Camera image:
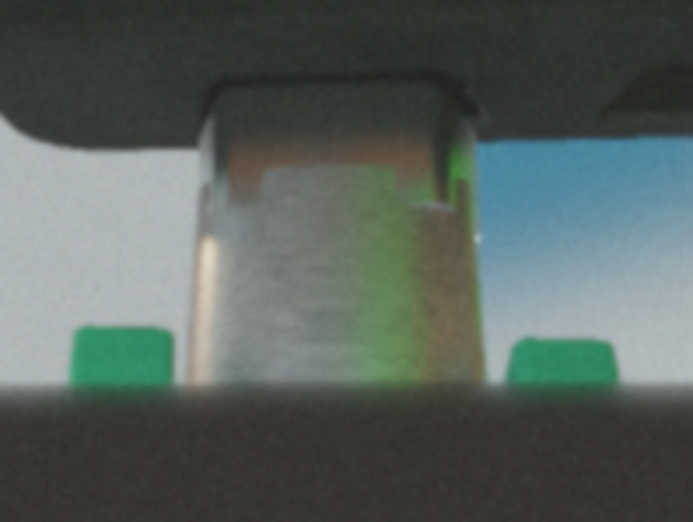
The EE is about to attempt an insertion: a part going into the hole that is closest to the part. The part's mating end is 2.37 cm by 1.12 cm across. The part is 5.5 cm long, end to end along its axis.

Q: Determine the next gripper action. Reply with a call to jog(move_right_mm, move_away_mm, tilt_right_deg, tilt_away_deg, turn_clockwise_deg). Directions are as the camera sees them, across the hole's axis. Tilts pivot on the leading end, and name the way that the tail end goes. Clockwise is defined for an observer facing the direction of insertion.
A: jog(0.2, 0.0, 0, 0, 0)
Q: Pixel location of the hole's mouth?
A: [335, 104]
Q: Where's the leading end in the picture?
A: [333, 108]
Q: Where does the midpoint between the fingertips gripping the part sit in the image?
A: [331, 423]
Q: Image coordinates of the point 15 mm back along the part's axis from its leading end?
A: [333, 283]
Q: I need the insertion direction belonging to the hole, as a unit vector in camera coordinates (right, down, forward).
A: [0.03, -0.94, 0.34]
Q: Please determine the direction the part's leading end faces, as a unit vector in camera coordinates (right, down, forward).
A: [0.03, -0.94, 0.34]
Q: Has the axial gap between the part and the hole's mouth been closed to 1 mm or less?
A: Yes
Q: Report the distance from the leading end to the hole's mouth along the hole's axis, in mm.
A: 0
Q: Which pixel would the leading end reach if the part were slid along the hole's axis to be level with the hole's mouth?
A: [333, 104]
